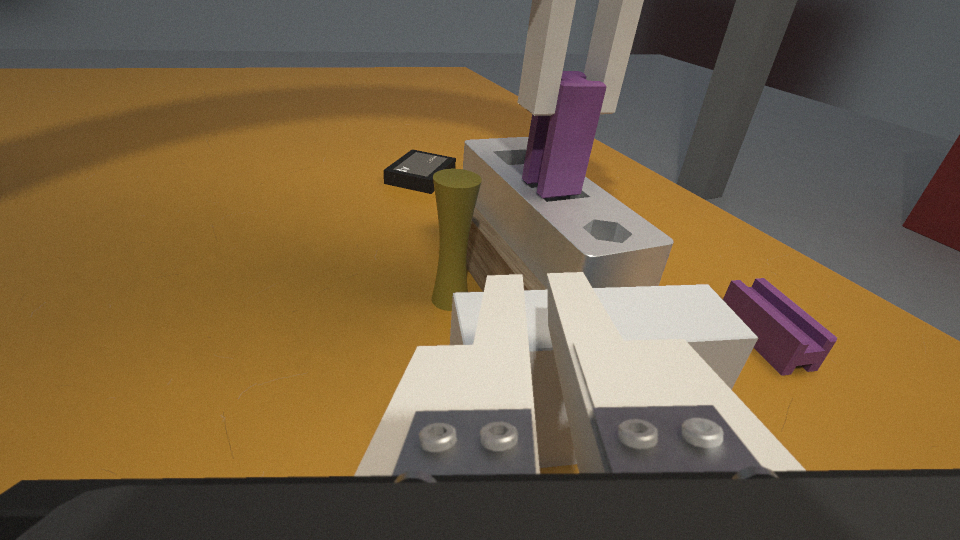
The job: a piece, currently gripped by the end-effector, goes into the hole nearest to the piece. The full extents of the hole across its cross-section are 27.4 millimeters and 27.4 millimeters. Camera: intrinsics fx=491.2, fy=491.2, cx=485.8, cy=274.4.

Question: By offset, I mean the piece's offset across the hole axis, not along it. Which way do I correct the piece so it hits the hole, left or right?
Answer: right
